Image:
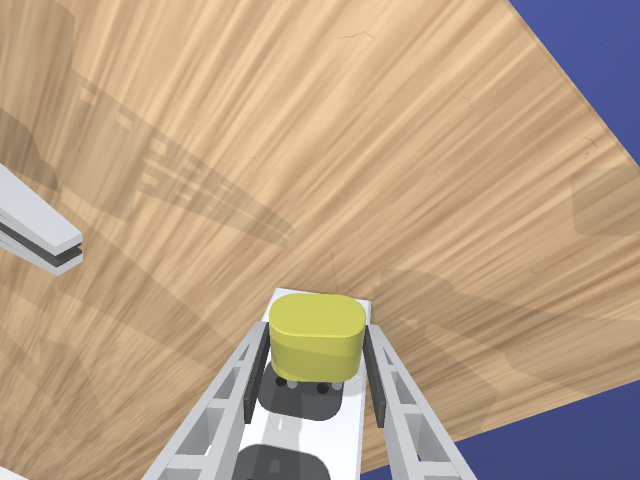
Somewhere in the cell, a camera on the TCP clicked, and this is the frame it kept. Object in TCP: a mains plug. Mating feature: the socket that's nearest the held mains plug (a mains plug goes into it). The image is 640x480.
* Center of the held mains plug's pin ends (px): (314, 385)
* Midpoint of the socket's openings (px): (301, 384)
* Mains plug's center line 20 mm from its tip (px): (315, 353)
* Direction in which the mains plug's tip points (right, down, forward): [-0.04, 0.85, 0.52]
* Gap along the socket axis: 6.3 mm
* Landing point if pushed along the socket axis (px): (314, 394)
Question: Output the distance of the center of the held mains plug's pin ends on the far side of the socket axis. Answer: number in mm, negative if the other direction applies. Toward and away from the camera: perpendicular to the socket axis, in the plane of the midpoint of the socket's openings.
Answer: -4.6
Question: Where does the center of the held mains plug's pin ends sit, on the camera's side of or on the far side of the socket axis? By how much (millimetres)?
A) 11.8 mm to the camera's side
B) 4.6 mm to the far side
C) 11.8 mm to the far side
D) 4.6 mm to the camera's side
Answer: D
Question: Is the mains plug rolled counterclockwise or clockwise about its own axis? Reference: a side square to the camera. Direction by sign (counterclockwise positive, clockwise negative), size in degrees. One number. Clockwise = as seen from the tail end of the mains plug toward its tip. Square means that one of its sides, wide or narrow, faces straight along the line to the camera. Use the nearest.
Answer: 1
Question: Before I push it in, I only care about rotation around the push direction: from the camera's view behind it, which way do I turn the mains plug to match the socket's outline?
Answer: Clockwise
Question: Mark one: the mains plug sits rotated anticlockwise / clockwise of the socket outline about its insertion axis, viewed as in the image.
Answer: anticlockwise
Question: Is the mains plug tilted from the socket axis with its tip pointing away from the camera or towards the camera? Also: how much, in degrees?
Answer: 1 degree towards
